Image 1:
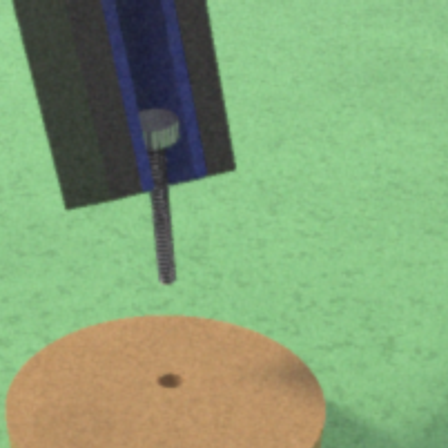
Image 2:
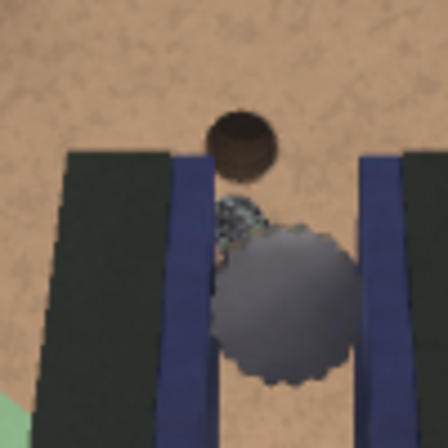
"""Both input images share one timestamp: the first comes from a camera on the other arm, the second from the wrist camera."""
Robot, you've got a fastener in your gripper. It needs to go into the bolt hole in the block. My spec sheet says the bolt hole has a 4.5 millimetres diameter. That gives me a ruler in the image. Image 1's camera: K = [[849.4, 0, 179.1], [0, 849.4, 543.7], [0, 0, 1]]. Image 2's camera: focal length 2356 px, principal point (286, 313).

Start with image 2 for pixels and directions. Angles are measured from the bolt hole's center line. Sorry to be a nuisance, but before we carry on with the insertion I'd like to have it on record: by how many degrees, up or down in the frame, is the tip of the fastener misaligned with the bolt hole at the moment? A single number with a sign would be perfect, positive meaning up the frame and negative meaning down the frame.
-2°
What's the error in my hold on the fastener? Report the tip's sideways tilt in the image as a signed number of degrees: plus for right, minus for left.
-7°
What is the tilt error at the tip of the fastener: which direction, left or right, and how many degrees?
Left, 7°
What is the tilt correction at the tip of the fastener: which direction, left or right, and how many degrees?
Right, 7°
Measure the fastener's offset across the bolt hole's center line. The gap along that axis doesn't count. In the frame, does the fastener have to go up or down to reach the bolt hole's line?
It has to go up in the frame.
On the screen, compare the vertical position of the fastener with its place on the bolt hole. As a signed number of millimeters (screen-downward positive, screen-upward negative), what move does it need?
-1 mm
